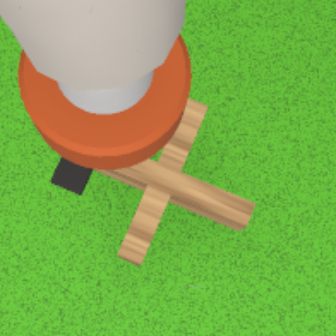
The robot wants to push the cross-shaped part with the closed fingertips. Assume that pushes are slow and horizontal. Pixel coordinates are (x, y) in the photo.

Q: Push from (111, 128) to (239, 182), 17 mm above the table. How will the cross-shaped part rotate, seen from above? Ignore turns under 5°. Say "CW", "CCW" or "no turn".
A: CW

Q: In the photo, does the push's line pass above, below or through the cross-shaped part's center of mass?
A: Above it

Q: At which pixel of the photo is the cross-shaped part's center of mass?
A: (163, 182)

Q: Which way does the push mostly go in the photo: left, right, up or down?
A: right
